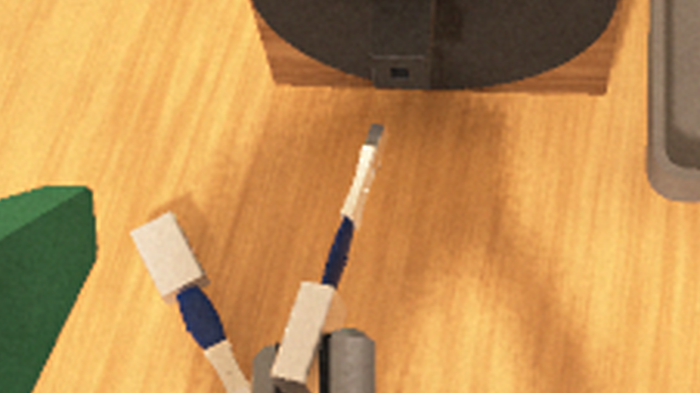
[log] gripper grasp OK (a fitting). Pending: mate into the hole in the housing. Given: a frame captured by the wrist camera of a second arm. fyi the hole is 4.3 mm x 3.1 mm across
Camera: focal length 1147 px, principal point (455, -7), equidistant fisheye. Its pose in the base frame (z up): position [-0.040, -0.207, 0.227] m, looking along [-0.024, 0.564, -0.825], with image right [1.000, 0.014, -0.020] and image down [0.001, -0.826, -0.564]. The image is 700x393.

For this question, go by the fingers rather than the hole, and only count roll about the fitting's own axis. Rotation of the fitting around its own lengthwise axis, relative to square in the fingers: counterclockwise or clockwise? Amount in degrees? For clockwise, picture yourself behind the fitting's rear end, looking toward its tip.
Hard to tell from this view: somewhere between 85° clockwise and 17° clockwise. I'd look again from closer, or from another side.
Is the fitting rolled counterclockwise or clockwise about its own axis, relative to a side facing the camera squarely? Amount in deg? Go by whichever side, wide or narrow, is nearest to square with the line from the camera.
Can't tell exactly from this view: somewhere between 11° clockwise and 58° counterclockwise. I'd look again from closer, or from another side.
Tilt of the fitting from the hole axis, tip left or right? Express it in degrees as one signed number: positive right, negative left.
+11
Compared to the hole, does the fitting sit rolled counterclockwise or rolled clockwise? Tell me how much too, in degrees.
Hard to tell from this view: probably between 21° clockwise and 47° counterclockwise. A closer look or another angle would help.
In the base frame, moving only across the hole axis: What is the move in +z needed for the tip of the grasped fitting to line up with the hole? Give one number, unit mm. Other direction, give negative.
+1
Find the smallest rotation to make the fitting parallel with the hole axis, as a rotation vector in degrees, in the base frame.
[3, 0, 11]
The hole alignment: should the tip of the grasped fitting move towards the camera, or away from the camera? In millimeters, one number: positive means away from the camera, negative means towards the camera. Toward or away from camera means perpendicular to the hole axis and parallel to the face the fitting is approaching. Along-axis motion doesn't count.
-1
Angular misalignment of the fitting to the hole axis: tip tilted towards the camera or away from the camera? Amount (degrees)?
away, 2°
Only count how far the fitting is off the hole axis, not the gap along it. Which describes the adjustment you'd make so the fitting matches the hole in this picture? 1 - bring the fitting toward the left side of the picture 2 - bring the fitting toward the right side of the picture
2
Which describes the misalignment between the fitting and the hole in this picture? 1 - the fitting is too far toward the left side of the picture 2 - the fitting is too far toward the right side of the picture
1
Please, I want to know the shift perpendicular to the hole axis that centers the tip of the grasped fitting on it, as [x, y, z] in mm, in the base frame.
[2.8, -0.1, 0.7]
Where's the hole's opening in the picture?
(399, 74)
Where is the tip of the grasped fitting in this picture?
(379, 129)
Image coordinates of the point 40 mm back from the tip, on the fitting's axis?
(312, 334)
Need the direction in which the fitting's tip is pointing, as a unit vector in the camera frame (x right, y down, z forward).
[0.24, -0.77, 0.59]
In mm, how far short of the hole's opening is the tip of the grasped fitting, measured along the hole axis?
11 mm
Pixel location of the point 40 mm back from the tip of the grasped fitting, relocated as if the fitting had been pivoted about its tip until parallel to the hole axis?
(361, 346)
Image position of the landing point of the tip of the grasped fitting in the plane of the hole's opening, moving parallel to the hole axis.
(384, 75)
